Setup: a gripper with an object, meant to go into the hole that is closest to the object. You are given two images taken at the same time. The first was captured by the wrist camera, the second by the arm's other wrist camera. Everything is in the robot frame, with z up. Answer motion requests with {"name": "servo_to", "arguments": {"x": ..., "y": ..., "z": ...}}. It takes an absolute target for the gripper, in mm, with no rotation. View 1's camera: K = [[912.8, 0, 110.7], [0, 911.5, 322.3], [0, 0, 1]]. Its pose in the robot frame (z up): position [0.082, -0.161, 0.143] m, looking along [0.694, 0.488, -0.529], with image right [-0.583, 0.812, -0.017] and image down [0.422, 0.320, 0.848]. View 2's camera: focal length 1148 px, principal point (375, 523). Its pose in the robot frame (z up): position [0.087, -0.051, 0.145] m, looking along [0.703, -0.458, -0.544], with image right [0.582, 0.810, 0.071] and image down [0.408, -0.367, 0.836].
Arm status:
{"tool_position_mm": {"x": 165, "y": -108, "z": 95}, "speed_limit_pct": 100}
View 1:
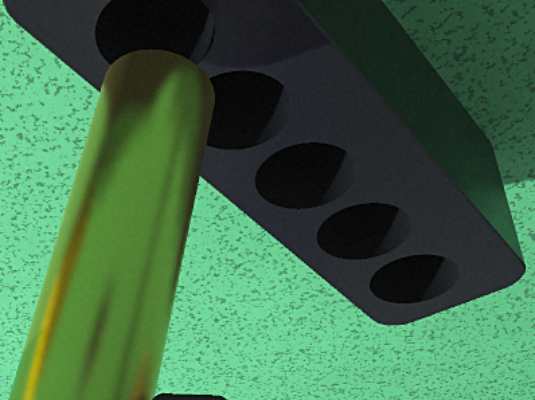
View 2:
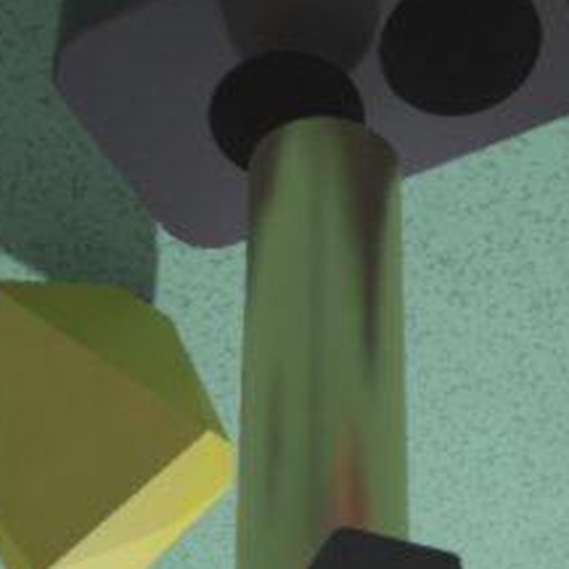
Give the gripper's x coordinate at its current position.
165
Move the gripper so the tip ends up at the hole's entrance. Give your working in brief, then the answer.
Now at {"x": 165, "y": -108, "z": 95}
Move by {"x": -3, "y": -3, "z": -8}
x: 165 - 3 = 162
y: -108 - 3 = -111
z: 95 - 8 = 87
So: {"name": "servo_to", "arguments": {"x": 162, "y": -111, "z": 87}}
